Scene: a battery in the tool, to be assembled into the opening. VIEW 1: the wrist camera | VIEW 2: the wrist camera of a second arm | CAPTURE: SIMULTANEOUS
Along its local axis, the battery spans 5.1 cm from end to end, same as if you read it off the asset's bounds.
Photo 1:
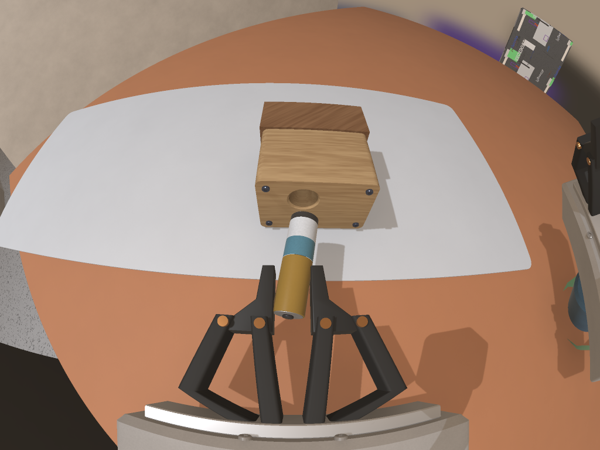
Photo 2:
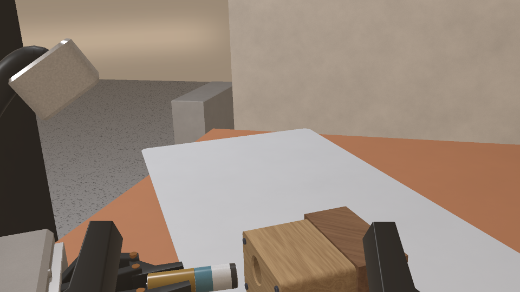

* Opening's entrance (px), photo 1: (303, 199)
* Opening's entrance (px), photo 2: (256, 270)
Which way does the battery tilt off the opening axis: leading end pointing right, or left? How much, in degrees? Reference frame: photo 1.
Right, 9°
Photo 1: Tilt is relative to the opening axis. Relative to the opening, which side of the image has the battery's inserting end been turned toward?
Right
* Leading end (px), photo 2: (236, 275)
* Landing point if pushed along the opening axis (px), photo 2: (256, 270)
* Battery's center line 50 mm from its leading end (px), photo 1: (288, 315)
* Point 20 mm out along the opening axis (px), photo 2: (223, 277)
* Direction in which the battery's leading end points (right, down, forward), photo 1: [0.15, -0.83, 0.53]
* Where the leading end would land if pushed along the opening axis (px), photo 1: (304, 199)
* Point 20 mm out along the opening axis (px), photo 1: (304, 231)
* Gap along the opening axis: 12.4 mm
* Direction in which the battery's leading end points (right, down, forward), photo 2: [0.98, -0.08, 0.16]
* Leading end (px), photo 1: (304, 218)
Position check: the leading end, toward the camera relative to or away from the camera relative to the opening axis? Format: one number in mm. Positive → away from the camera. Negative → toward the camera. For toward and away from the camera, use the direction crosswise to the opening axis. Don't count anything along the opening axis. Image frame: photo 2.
-0.4
